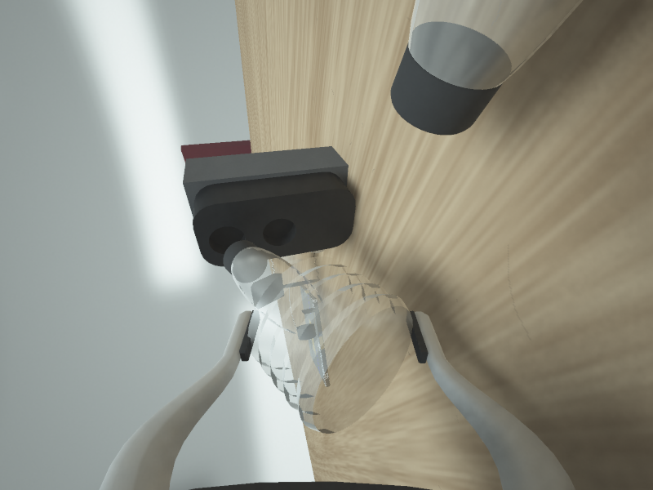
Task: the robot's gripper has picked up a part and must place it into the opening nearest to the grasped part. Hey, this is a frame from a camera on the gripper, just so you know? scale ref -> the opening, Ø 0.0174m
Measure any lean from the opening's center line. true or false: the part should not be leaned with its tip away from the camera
true
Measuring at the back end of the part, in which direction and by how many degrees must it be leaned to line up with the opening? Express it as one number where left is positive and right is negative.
+22°
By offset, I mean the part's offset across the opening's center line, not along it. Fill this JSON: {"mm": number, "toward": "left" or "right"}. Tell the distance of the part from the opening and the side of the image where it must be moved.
{"mm": 5.0, "toward": "left"}
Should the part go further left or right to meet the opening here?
left
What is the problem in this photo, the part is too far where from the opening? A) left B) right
B
